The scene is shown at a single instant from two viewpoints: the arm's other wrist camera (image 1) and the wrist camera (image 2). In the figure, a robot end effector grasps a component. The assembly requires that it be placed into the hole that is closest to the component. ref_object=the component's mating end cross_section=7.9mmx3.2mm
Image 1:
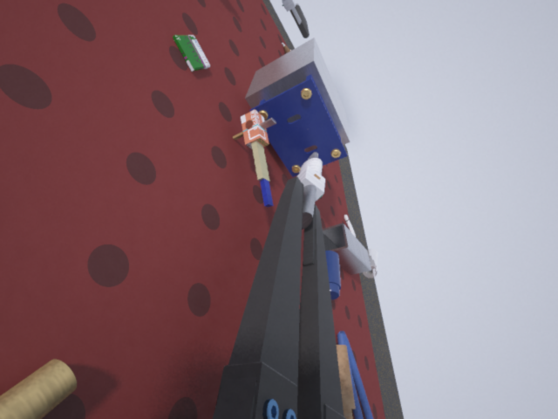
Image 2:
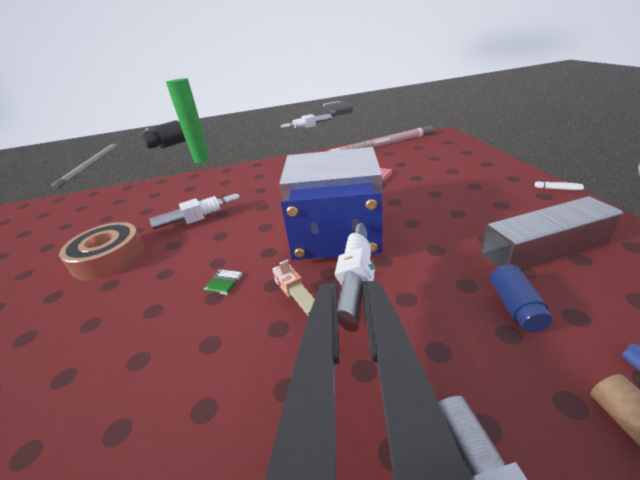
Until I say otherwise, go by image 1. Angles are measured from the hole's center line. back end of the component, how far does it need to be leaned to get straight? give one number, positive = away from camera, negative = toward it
+9°
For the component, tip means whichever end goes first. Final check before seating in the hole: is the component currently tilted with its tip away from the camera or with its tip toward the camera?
It is tilted with its tip 9° away from the camera.
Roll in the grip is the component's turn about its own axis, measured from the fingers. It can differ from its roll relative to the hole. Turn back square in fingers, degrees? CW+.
+24°
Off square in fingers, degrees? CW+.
-24°
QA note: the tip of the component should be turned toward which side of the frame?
Left
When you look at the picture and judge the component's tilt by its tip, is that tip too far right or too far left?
The tip is too far right.
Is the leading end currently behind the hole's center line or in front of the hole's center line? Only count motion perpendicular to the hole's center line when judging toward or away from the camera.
behind
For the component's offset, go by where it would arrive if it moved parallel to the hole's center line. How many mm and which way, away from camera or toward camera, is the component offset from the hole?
3.1 mm away from the camera.
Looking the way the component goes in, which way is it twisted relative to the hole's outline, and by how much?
Counterclockwise, 24°
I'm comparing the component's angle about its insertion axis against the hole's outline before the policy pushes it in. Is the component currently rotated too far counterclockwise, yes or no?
Yes.
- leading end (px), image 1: (313,155)
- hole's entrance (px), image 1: (310,149)
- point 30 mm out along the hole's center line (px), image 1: (309,180)
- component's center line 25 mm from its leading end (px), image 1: (309,175)
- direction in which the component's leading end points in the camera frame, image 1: [0.17, -0.58, 0.80]
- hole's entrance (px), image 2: (355,225)
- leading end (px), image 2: (362,226)
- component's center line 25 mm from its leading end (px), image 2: (357,255)
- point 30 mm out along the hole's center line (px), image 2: (360,260)
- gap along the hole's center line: 1.6 mm
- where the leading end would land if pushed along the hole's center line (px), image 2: (362,225)
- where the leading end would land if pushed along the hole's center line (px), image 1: (313,153)
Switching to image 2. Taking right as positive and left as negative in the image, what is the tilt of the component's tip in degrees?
10°
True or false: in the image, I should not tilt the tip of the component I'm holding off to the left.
False
